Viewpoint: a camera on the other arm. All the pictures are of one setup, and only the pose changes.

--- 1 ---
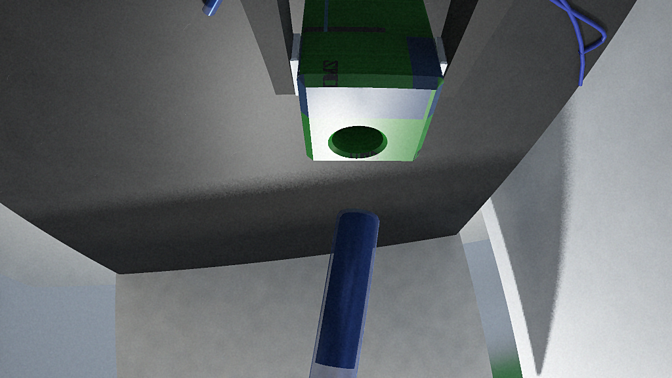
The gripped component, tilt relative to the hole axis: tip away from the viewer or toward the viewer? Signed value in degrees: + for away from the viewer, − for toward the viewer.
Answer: -3.1

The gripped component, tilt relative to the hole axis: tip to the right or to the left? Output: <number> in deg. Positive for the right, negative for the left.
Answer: 9.2

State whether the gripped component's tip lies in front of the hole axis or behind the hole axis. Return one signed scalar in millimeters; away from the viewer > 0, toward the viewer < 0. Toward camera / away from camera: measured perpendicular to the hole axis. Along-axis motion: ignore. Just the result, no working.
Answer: 2.4
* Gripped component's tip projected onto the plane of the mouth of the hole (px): [357, 147]
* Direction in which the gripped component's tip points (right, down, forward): [0.16, -0.91, 0.38]

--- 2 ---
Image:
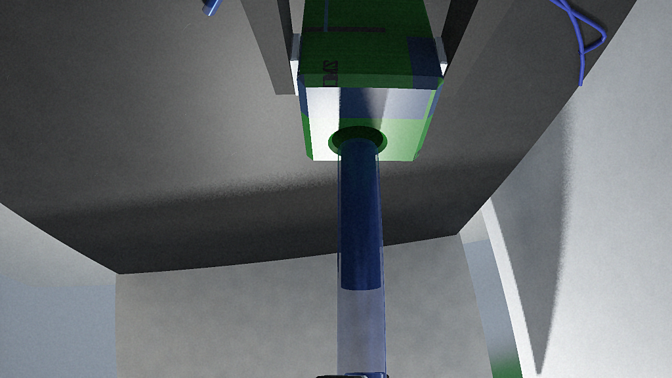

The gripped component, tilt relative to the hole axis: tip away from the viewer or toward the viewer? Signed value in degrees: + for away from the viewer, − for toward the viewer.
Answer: 0.0

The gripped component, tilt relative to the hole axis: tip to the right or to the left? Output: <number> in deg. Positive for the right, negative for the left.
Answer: 0.0

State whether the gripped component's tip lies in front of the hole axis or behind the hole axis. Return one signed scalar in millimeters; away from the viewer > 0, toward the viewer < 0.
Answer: 0.0
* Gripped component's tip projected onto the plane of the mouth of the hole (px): [357, 143]
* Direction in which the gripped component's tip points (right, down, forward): [0.00, -0.90, 0.44]

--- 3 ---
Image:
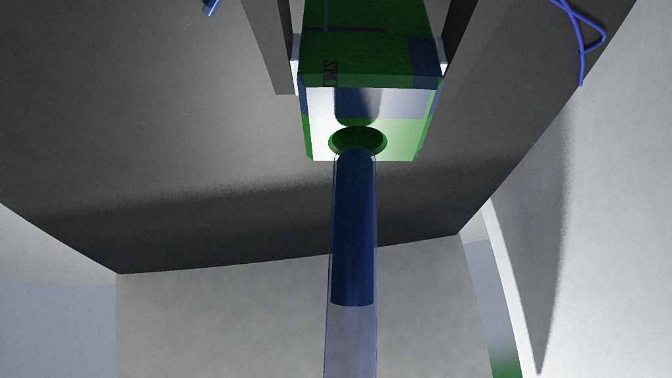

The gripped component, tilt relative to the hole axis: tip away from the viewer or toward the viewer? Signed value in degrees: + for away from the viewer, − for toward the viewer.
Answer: 4.4

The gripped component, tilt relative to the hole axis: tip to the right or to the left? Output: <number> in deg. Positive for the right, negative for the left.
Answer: 1.7

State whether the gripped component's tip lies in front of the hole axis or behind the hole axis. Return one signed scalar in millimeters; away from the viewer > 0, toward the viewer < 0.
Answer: -2.9
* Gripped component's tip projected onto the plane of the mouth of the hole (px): [354, 138]
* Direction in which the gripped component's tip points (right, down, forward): [0.04, -0.86, 0.51]

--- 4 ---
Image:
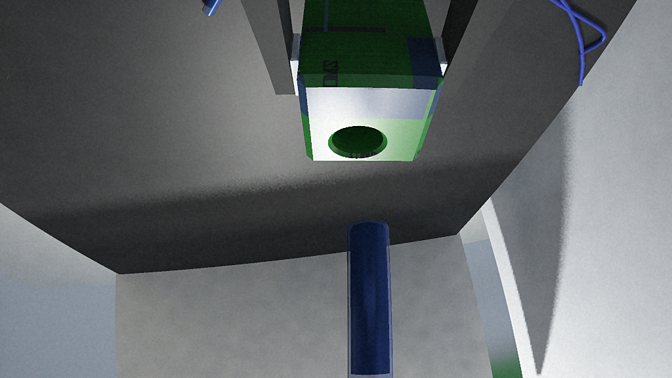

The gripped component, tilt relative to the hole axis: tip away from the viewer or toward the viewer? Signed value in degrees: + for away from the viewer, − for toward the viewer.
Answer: -2.0

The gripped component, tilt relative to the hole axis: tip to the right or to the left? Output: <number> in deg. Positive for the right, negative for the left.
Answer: 0.0

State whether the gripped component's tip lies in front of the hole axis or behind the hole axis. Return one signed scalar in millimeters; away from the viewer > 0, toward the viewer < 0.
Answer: 5.9
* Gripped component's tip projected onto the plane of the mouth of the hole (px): [365, 153]
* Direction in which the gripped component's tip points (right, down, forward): [0.00, -0.91, 0.41]

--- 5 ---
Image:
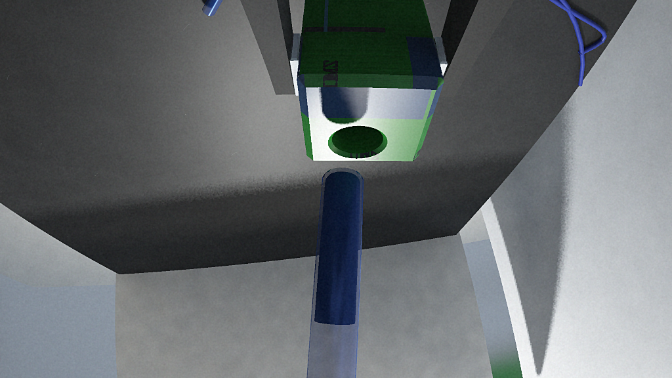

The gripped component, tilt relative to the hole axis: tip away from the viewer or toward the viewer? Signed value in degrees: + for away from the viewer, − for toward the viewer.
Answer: 1.4

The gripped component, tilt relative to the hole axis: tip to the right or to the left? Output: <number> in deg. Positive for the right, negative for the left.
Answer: 3.0

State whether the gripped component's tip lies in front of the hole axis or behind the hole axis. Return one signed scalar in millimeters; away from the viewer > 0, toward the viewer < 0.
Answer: 1.3
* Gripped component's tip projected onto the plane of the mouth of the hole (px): [342, 145]
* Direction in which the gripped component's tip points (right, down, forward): [0.06, -0.89, 0.46]

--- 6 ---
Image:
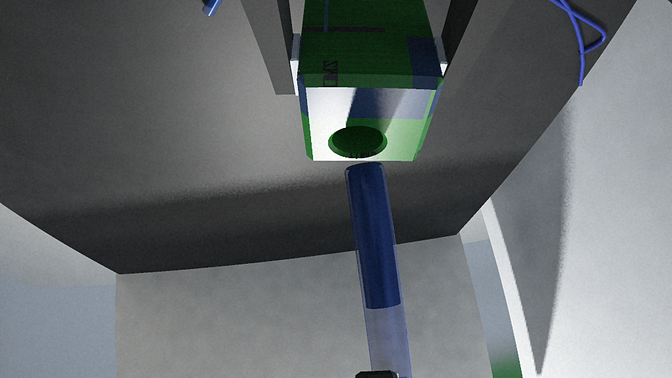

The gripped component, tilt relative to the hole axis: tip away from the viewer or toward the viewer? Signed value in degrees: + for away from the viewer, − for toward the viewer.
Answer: -18.4

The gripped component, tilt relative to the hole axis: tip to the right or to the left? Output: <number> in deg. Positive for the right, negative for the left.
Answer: -6.6

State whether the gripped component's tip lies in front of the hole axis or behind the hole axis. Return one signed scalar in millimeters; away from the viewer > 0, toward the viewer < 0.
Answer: 2.5
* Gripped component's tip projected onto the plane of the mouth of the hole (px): [363, 147]
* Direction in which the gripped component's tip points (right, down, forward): [-0.13, -0.98, 0.14]

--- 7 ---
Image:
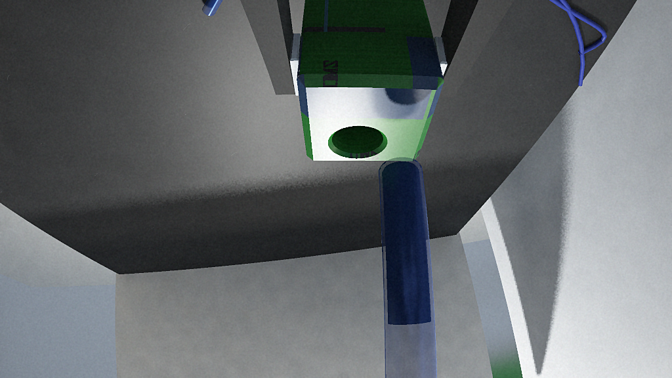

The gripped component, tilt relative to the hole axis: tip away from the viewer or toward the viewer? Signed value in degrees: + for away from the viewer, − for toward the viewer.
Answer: 0.0

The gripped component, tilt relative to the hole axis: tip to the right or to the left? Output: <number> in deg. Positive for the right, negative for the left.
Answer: 0.2

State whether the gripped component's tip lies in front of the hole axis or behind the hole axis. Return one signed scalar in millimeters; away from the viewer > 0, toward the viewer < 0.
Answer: -4.8
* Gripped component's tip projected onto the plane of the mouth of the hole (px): [396, 131]
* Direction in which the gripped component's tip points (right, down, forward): [0.01, -0.90, 0.44]

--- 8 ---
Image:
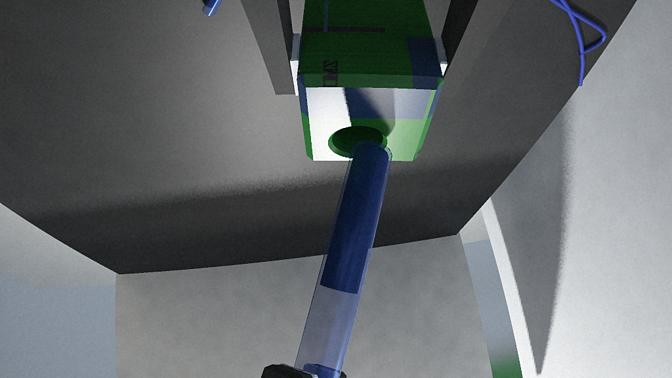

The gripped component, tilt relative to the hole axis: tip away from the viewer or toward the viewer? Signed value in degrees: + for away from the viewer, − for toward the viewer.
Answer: -4.8

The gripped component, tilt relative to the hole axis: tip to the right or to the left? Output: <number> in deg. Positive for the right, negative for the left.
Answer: 14.5

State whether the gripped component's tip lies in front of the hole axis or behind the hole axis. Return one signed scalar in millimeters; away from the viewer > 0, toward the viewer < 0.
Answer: -1.2
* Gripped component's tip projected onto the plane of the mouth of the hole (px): [372, 140]
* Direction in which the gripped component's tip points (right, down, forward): [0.25, -0.91, 0.33]
